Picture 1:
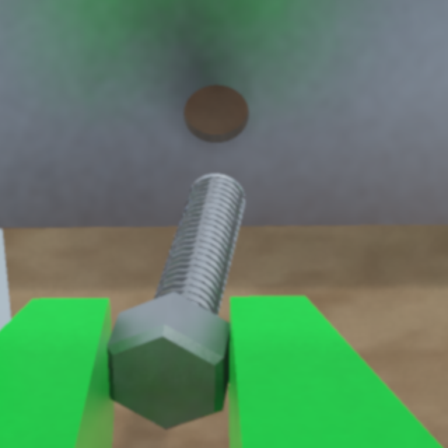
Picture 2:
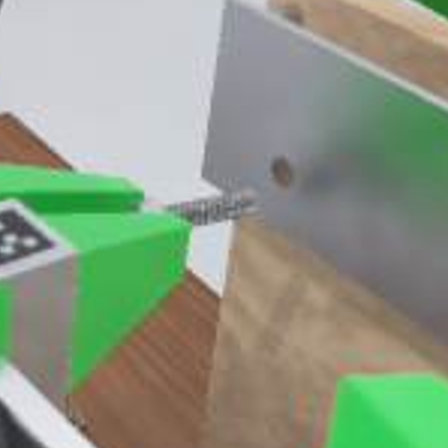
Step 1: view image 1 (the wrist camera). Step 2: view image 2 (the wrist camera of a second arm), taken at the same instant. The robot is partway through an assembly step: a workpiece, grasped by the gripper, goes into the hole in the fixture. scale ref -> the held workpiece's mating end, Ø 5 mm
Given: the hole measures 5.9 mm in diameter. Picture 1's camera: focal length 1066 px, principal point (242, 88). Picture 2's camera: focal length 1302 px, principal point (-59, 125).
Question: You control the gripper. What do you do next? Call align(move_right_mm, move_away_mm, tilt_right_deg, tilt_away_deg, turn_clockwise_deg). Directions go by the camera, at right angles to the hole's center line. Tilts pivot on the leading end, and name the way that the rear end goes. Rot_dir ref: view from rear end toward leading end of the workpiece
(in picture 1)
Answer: align(0.1, -4.3, 10, 1, 0)
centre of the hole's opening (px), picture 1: (216, 114)
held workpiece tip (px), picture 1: (217, 196)
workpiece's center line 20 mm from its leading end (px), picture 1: (174, 347)
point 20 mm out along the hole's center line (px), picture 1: (220, 240)
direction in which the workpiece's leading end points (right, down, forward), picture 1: [0.13, -0.43, 0.89]
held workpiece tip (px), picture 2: (251, 201)
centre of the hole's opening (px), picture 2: (282, 172)
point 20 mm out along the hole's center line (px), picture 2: (200, 200)
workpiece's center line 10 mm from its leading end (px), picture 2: (204, 211)
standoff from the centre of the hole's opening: 7.1 mm
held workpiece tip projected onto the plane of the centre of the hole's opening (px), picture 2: (279, 191)
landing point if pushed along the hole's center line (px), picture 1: (216, 155)
